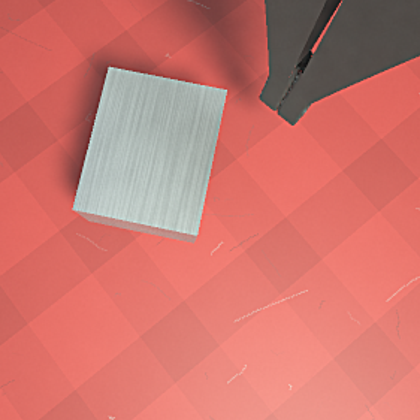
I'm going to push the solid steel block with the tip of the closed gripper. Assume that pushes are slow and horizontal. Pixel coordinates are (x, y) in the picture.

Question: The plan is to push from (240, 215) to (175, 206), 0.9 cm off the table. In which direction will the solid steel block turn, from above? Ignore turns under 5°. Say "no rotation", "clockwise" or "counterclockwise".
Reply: clockwise
